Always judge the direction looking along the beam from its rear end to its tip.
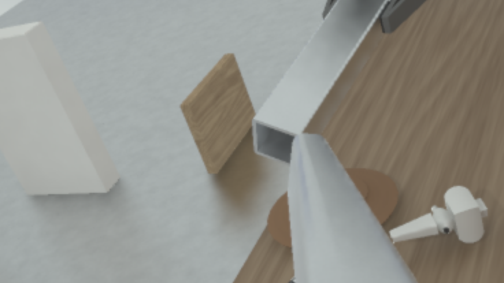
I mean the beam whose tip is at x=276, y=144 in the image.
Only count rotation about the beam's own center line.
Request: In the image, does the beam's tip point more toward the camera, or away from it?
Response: Toward
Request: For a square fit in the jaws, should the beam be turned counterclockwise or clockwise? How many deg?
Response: 17° clockwise
